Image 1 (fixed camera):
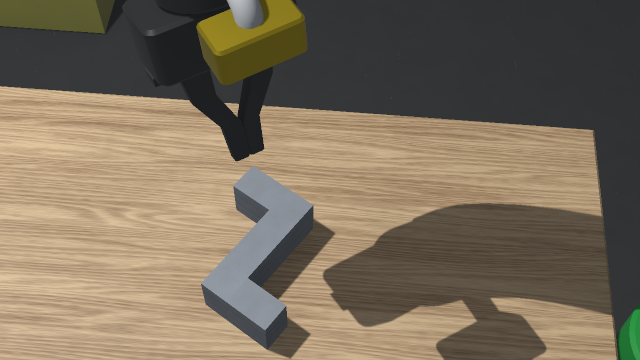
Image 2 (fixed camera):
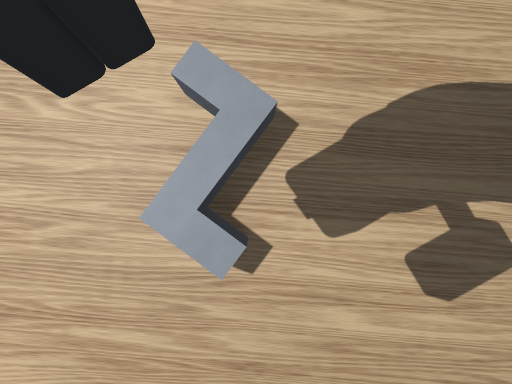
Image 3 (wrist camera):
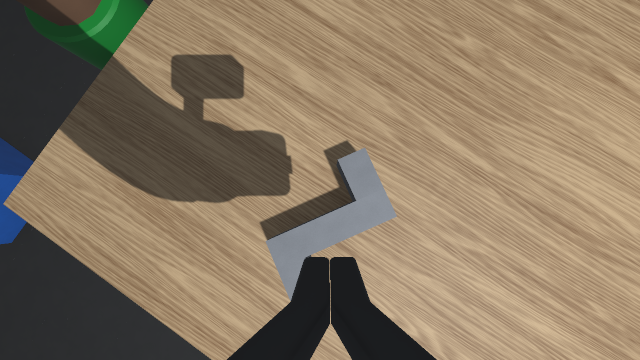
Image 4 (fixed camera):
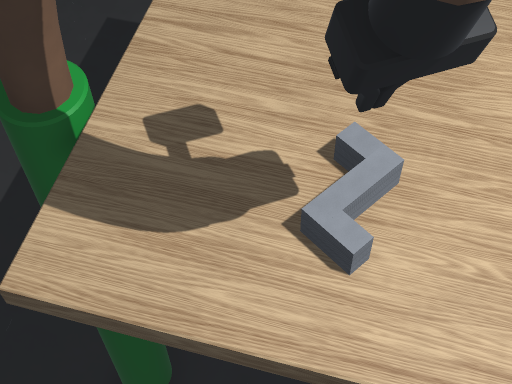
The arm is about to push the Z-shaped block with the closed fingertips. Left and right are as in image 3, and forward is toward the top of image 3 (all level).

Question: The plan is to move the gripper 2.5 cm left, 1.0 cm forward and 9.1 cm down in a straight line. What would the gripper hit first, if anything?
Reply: Nothing
